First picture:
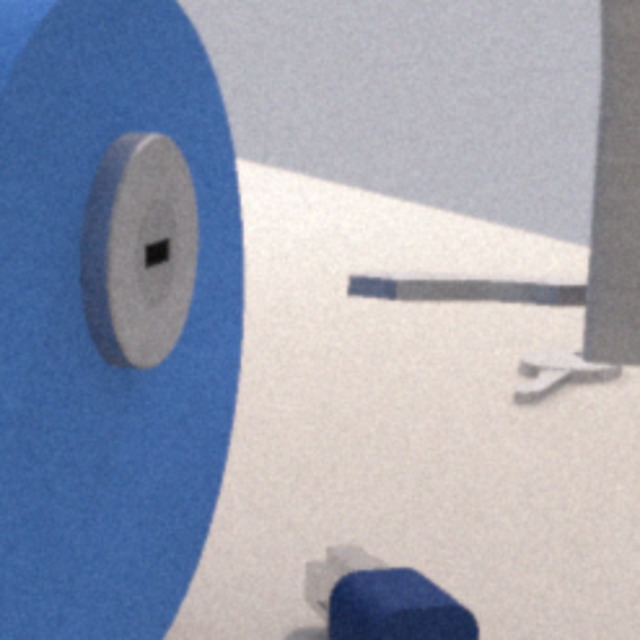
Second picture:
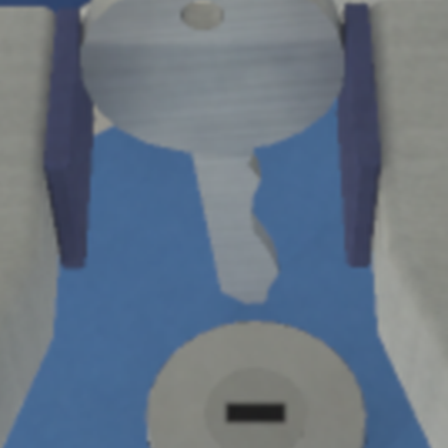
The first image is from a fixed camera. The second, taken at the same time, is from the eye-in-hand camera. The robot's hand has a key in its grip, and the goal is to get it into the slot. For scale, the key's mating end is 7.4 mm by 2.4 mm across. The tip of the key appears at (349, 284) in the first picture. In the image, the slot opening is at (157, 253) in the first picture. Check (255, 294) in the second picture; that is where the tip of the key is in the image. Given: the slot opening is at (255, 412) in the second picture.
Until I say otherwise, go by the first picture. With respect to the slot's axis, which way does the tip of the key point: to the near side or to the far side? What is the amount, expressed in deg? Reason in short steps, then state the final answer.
If it were straight, the key would be seen about 74° from end-on
It's seen about 80° from end-on
Its tail end leans 80 - 74 = 6° to the far side, so its tip points to the near side
=> Near side, 6°
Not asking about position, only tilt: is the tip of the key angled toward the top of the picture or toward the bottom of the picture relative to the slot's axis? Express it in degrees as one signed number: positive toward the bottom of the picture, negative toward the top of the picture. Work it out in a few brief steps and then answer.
Tip at (349, 284)
20 mm back along its center line: (527, 291)
If it were straight, that would be at (525, 292)
The difference has a component of 1.9 px toward the top of the picture
At about 9.02 px/mm, that's 1.9 / 9.02 = 0.2 mm
Its tail end leans asin(0.2 / 20) = 1° that way, so its tip points toward the bottom of the picture
=> +1
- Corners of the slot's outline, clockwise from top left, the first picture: (145, 245), (169, 237), (169, 260), (144, 269)
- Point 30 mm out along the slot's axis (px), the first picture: (399, 263)
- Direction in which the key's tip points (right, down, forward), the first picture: [-0.93, -0.09, 0.37]
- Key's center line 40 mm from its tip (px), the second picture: (214, 70)
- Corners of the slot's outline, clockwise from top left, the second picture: (225, 403), (285, 402), (286, 422), (225, 423)
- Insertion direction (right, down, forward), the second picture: [0.06, 0.60, 0.80]
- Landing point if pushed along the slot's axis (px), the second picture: (255, 394)
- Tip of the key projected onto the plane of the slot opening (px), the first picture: (157, 274)
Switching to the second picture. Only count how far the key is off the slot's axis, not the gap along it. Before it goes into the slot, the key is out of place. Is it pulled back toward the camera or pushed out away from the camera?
Pushed out
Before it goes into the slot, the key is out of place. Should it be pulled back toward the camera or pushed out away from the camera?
Pulled back
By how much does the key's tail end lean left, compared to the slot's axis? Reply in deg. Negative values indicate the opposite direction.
+6
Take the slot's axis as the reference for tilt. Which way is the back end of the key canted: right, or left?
It's canted left.
